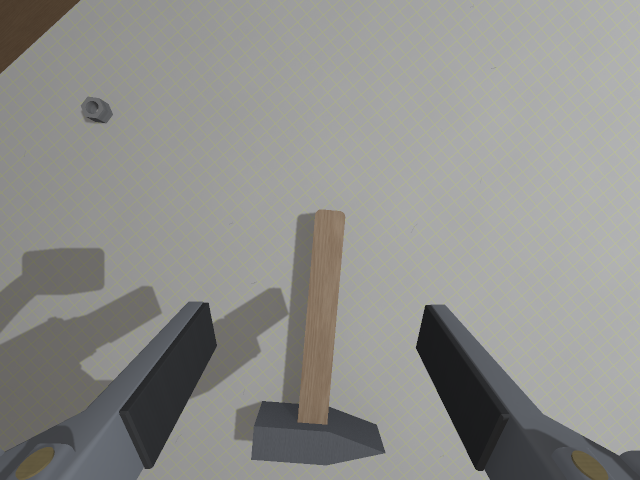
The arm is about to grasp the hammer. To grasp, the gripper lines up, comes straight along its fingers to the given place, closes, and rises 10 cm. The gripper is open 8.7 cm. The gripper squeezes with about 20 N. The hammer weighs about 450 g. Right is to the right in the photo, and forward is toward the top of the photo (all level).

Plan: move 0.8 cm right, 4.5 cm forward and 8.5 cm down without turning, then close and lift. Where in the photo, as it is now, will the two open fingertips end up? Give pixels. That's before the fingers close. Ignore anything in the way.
(272, 225) and (382, 227)

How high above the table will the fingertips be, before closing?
1.2 cm

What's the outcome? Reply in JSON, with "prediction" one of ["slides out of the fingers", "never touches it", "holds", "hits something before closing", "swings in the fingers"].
{"prediction": "swings in the fingers"}

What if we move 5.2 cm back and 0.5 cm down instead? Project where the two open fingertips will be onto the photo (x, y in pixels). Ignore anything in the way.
(219, 435) and (413, 436)

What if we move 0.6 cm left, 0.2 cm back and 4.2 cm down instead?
(236, 300) and (379, 302)
